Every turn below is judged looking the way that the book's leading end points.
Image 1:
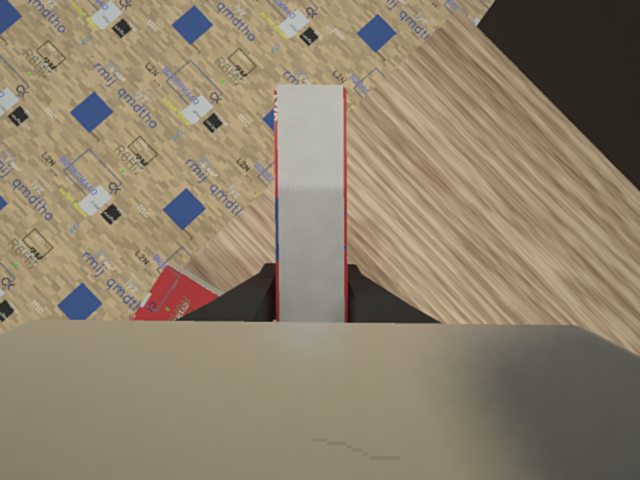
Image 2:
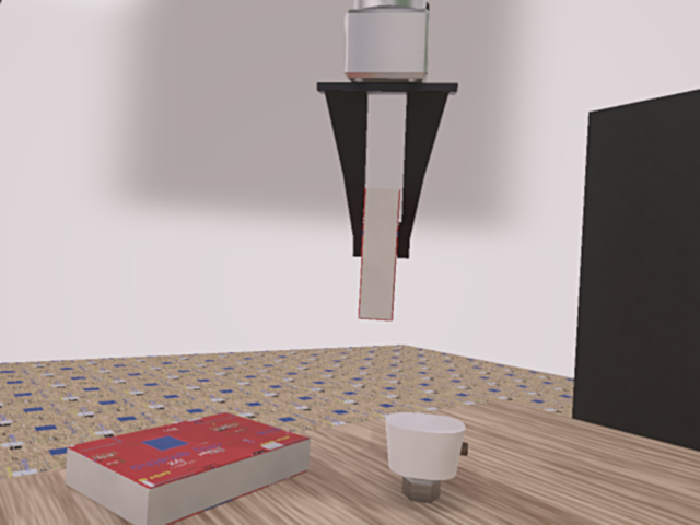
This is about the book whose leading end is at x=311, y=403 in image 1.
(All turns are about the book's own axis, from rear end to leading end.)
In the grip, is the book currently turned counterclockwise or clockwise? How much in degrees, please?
Counterclockwise, 1°
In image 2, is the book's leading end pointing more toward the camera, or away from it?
Toward
